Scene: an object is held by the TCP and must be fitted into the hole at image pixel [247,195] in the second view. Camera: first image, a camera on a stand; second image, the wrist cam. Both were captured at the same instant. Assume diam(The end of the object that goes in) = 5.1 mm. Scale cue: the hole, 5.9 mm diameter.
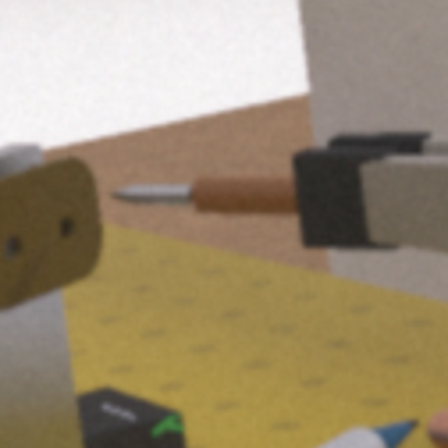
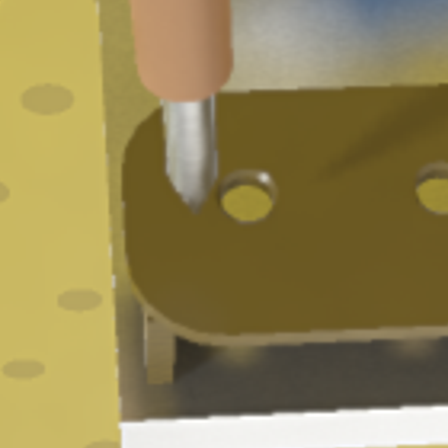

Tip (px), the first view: (108, 194)
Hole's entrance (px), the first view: (68, 228)
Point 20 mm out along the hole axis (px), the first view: (132, 230)
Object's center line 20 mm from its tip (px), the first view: (177, 195)
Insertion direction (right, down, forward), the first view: [-0.69, 0.03, 0.73]
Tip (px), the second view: (196, 210)
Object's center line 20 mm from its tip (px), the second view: (188, 104)
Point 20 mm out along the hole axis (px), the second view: (255, 93)
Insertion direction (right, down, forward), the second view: [-0.07, 0.46, 0.89]
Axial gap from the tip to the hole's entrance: 9.3 mm
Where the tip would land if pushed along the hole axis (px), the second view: (194, 255)
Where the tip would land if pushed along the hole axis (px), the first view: (79, 194)
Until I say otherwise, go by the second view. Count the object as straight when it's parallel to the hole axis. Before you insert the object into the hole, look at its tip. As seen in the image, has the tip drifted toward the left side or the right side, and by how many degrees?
The right side, 3 degrees
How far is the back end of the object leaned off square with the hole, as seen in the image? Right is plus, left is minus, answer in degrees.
-3°
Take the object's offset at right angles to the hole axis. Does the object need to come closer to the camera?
No.
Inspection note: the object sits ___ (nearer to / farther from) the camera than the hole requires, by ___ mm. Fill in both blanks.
Nearer to, 8.1 mm
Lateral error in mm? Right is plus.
-5.5 mm
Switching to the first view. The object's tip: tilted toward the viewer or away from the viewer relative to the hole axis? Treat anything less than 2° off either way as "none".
Toward
